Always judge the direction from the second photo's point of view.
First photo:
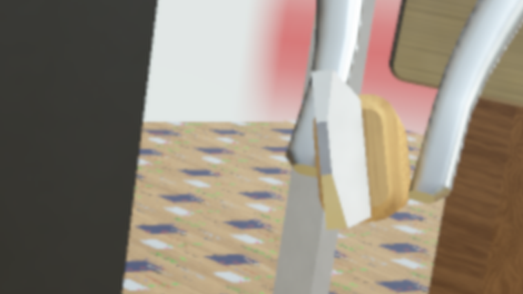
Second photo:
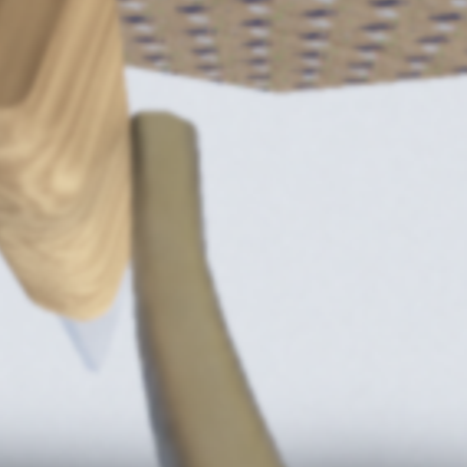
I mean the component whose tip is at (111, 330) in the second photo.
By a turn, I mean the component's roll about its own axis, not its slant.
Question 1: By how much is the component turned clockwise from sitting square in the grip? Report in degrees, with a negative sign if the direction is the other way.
19.2
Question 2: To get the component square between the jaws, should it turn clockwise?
no
